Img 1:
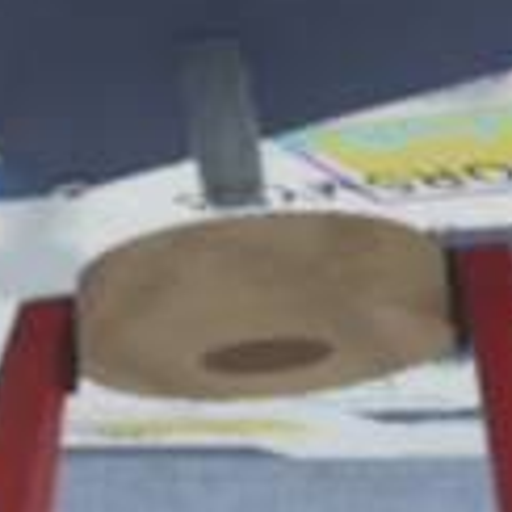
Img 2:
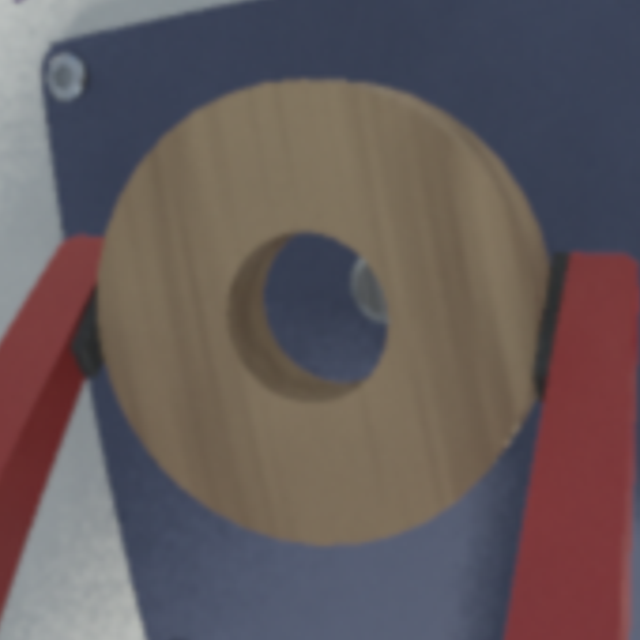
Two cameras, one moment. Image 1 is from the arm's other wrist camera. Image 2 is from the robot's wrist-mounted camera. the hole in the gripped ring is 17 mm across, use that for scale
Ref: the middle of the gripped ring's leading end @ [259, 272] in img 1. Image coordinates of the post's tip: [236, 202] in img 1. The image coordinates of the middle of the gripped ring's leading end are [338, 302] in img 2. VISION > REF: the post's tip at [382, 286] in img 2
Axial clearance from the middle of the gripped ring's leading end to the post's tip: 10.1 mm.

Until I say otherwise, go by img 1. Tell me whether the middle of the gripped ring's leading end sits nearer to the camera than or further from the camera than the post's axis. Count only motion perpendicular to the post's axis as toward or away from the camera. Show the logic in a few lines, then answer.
Img 1: leading end at [259, 272], post at [236, 202]
Img 2: leading end at [338, 302], post at [382, 286]
Let g be the gap along the axis, d the offset away from img 1's camera, and s the offset to the right in img 1
s ≈ 1.2 mm
In img 1 it looks 9.3 mm out along the axis: 0.94 g + 0.35 d = 9.3
In img 2 it looks 0.1 mm across the axis (down is positive): -0.91 d - 0.42 s = 0.1
Solving: g = 10.1 mm, d = -0.7 mm
=> Nearer

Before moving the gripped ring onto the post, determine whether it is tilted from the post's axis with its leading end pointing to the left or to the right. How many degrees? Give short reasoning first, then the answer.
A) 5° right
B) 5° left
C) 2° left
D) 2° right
Leading end at [259, 272]
10 mm back along its center line: [266, 349]
If it were straight, that would be at [273, 348]
The difference has a component of 7.2 px to the left
At about 8.09 px/mm, that's 7.2 / 8.09 = 0.9 mm
Its back end leans asin(0.9 / 10) = 5° that way, so its leading end points to the right
=> A

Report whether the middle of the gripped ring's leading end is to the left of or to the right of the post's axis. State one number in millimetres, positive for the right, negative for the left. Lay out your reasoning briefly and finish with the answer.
Leading end at [259, 272], post at [236, 202]
Gap along the axis ≈ 10.1 mm
Pushed straight on, it lands at [245, 198]
Its miss has a component of 9.3 px to the right
Scale that way ≈ 7.83 px/mm
Offset = 9.3 / 7.83 = 1.2 mm
=> 1.2
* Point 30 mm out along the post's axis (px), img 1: [278, 428]
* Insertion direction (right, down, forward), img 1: [-0.18, -0.93, 0.33]
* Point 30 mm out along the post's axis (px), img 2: [270, 325]
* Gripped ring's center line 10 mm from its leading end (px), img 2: [309, 316]
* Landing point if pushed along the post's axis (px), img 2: [372, 290]

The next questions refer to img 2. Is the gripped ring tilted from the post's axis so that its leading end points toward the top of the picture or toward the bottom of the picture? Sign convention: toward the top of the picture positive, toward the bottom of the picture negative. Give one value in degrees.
2

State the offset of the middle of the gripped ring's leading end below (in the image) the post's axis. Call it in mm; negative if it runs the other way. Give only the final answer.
0.1
